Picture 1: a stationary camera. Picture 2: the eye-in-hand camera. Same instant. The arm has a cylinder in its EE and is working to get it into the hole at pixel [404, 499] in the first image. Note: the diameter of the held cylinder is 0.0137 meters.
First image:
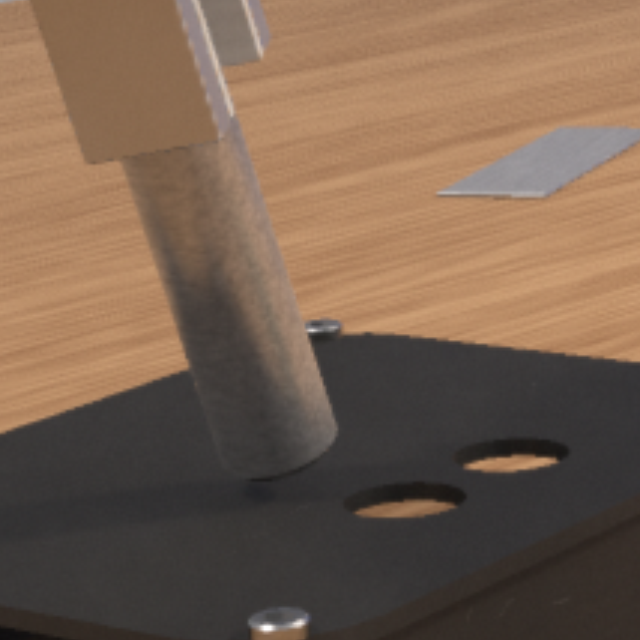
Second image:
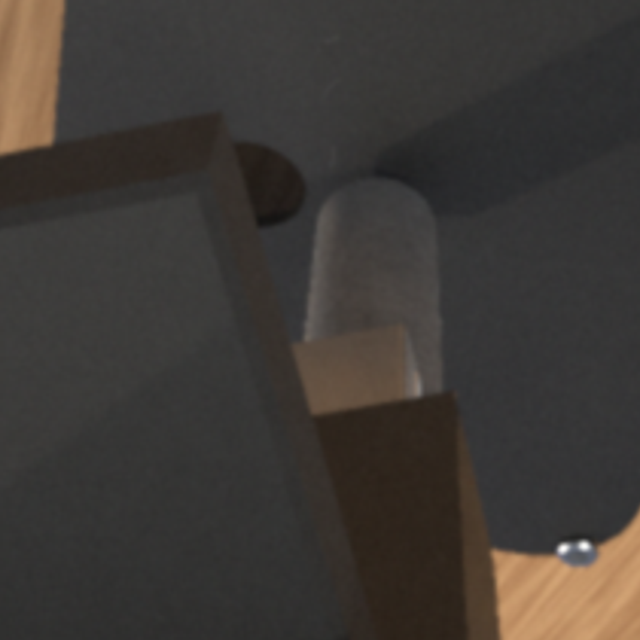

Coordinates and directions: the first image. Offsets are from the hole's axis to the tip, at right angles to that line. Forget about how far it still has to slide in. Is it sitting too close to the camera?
No
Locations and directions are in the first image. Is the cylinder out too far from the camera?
Yes
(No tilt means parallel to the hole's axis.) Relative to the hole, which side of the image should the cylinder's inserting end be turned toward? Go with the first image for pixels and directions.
Left
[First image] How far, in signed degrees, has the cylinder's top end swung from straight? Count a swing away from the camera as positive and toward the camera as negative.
-13.3°
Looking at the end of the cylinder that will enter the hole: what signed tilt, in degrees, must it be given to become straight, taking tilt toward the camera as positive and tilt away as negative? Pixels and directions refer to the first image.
13.3°
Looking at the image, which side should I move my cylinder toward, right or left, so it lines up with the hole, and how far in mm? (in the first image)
Right, 13 mm
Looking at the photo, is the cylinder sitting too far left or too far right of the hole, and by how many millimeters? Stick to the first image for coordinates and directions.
Too far left, 13 mm
